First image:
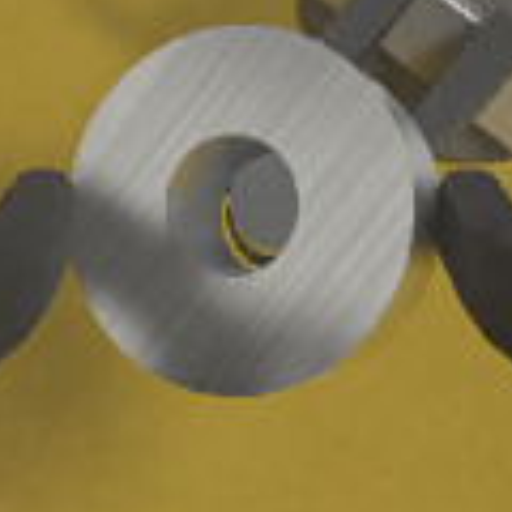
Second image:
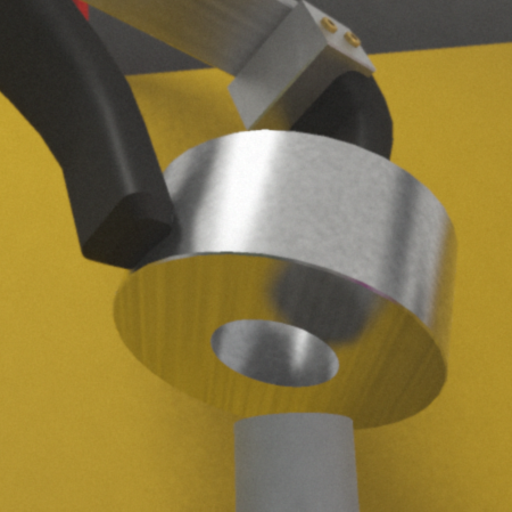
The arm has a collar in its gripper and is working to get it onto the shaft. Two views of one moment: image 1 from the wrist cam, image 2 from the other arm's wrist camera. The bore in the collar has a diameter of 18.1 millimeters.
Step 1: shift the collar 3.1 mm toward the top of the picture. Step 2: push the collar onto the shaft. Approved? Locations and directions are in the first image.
No. Swing the collar's tail end 20 deg to the right, pivoting on its leading end. Then make that move, and guide it straight on.
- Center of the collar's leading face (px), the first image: (280, 214)
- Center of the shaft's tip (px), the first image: (279, 198)
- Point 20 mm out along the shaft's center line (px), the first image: (282, 186)
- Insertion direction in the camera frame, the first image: [0.00, 0.19, 0.98]
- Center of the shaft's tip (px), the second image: (292, 423)
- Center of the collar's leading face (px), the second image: (273, 355)
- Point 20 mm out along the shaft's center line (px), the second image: (286, 279)
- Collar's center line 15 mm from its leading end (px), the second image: (293, 267)
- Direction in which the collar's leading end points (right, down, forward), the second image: [-0.22, 0.79, -0.58]
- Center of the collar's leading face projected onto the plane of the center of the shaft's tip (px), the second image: (276, 426)
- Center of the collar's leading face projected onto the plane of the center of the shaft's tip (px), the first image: (279, 218)
